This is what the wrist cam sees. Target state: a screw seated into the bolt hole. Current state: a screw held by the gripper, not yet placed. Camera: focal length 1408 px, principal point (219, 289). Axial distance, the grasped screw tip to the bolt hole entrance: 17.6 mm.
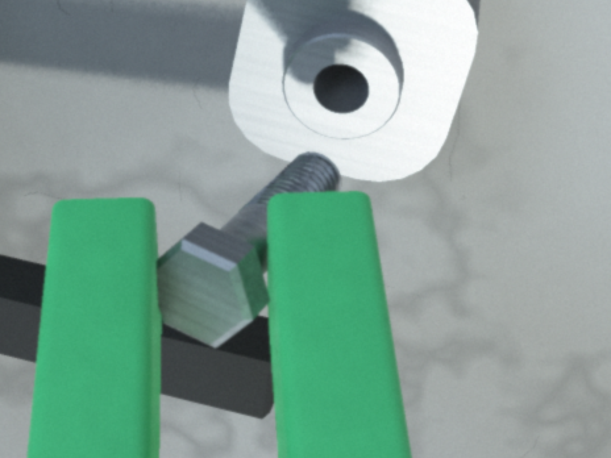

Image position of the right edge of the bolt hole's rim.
(368, 95)
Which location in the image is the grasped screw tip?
(316, 177)
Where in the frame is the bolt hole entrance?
(341, 89)
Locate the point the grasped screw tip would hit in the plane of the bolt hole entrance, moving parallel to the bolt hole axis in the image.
(332, 112)
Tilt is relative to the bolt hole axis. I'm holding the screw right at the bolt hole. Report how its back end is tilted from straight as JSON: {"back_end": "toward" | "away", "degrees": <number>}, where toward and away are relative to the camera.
{"back_end": "toward", "degrees": 4}
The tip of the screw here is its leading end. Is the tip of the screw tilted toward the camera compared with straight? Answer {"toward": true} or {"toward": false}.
{"toward": false}
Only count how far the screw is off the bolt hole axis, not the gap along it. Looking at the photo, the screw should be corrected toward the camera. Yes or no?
Yes
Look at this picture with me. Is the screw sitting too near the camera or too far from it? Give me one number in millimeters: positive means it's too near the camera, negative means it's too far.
-4.1 mm
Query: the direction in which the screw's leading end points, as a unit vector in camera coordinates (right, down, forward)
[0.45, -0.46, 0.77]
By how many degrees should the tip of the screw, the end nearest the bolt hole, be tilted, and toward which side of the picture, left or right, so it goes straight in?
17° to the left
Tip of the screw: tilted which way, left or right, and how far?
17° to the right
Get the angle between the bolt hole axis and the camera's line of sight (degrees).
30°
